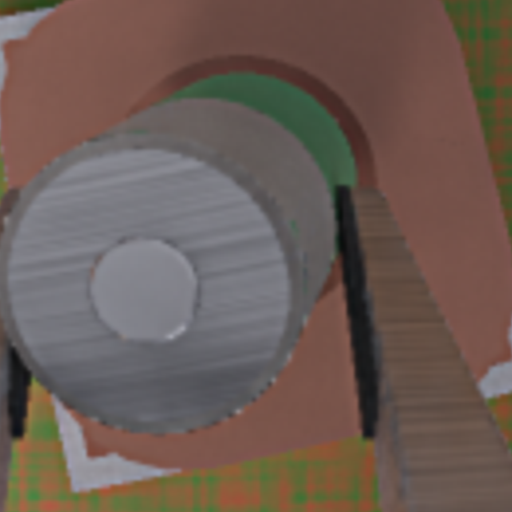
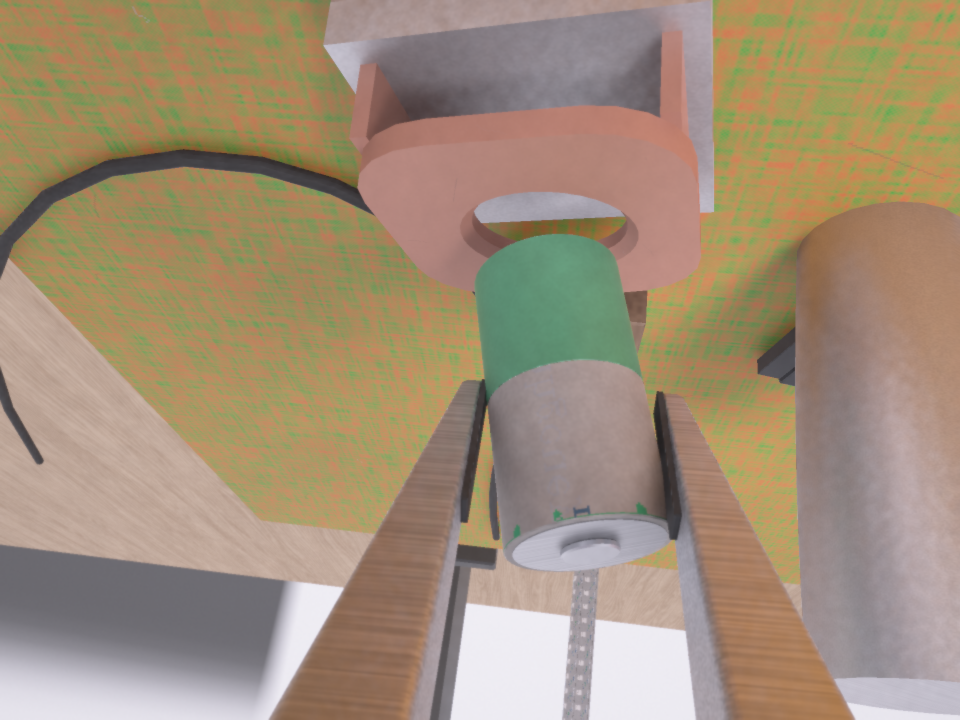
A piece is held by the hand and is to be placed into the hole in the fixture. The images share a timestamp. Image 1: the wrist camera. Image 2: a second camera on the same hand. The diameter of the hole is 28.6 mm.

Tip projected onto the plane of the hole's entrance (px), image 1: (240, 188)
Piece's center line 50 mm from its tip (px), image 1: (145, 288)

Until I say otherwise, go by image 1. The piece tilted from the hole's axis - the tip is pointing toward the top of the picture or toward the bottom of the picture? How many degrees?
Up, 12.7 deg
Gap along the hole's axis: 8.5 mm
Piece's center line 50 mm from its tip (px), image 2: (589, 547)

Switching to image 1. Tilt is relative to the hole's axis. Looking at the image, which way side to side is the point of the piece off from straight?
Right

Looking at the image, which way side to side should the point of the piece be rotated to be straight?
Left
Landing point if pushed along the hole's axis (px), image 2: (548, 236)
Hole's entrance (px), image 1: (240, 189)
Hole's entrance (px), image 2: (548, 235)

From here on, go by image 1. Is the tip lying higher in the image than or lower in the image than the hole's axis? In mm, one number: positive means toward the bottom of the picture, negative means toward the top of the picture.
-0.1
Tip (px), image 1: (242, 185)
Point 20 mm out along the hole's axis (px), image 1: (246, 180)
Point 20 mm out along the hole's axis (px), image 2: (541, 338)
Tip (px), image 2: (545, 278)
